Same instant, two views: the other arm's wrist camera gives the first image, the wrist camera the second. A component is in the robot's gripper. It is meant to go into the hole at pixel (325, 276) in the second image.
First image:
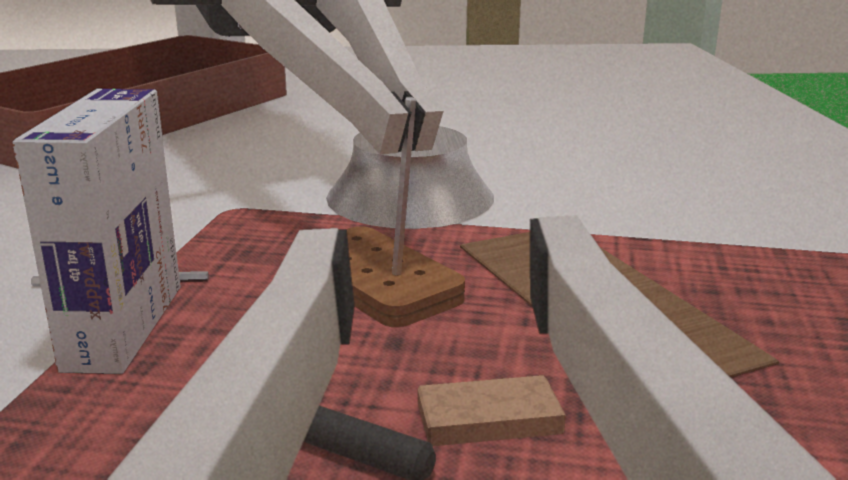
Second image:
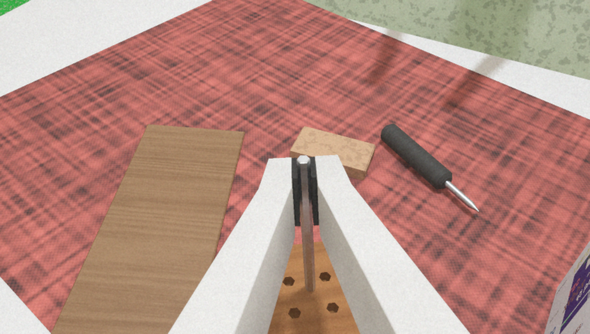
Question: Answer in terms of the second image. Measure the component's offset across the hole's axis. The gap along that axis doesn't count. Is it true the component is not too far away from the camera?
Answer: Yes
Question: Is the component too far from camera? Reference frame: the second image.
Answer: No
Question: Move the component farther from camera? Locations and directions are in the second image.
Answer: Yes
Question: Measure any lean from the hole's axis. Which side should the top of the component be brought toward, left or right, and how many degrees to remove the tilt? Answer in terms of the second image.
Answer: Right, 5°
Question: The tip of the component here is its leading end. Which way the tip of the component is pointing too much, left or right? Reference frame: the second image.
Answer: It points too much to the right.
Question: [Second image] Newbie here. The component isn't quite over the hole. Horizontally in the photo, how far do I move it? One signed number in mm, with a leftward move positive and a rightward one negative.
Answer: -5.2 mm
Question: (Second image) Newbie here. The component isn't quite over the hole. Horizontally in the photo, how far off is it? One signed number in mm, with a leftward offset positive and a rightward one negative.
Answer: +5.2 mm
